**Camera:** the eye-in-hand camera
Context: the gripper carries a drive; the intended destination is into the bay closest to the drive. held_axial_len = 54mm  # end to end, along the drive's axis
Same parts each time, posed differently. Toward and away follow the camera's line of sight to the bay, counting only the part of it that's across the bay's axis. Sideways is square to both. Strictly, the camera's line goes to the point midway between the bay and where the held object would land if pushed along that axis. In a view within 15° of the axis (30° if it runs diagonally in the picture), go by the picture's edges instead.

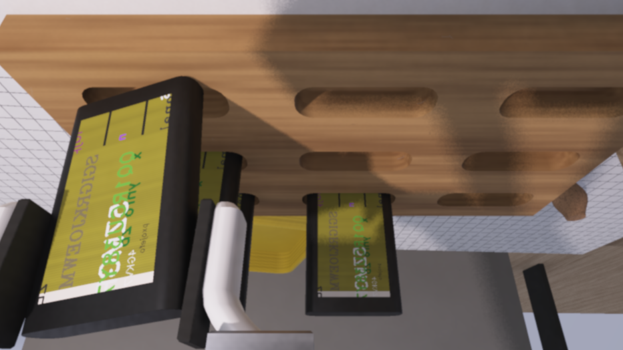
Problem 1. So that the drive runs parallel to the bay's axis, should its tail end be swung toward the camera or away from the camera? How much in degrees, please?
Away, 4°
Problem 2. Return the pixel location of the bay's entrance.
[157, 103]

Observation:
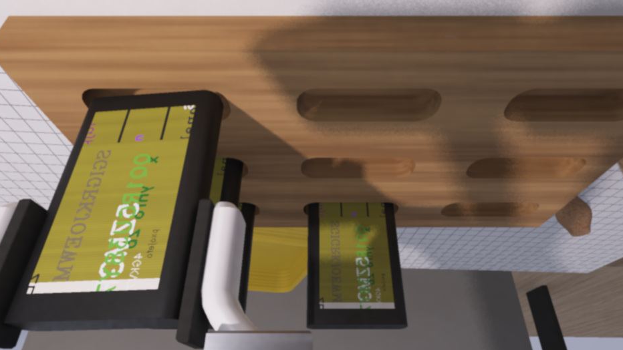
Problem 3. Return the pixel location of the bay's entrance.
[157, 105]

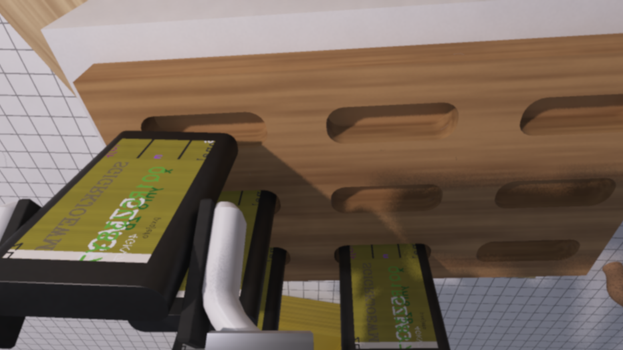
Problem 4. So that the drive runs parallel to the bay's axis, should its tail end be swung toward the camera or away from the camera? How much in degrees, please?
Away, 6°
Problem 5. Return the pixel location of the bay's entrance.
[204, 132]

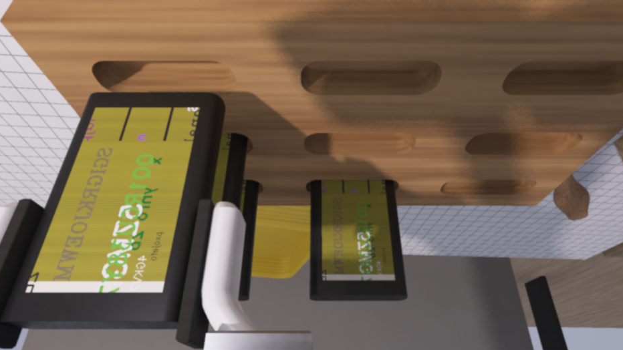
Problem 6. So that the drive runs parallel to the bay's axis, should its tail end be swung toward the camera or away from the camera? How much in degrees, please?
0°
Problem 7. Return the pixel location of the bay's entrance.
[165, 78]

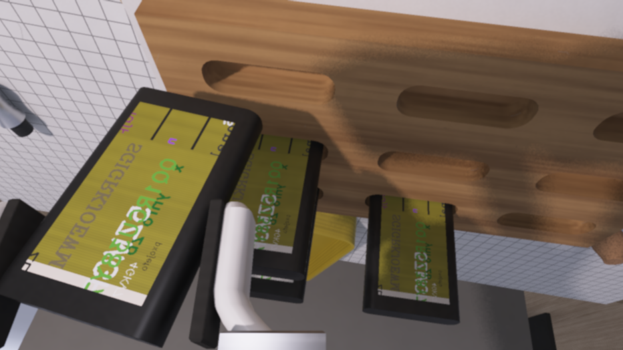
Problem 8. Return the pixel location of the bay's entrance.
[268, 83]

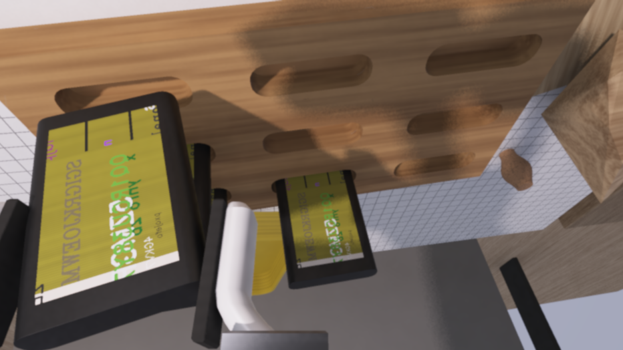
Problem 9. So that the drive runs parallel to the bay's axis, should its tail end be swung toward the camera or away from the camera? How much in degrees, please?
Away, 7°
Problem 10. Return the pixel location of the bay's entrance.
[126, 98]

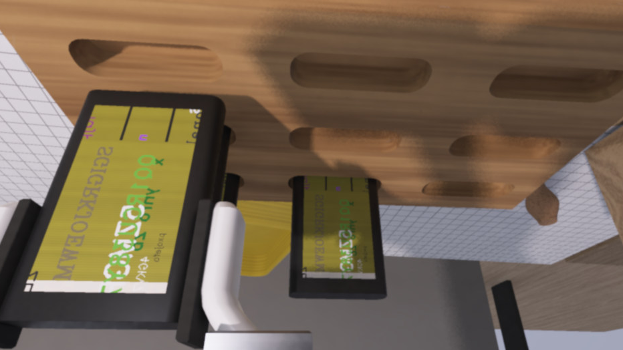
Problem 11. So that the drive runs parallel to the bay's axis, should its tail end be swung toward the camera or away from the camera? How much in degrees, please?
0°
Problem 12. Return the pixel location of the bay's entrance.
[148, 62]
